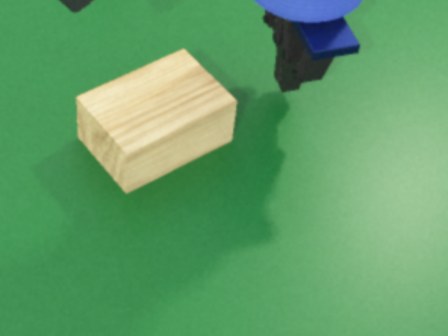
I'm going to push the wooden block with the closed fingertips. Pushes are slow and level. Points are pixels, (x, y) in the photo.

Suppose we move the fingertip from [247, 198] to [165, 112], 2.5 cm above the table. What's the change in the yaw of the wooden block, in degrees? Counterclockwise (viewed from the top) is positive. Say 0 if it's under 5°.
0
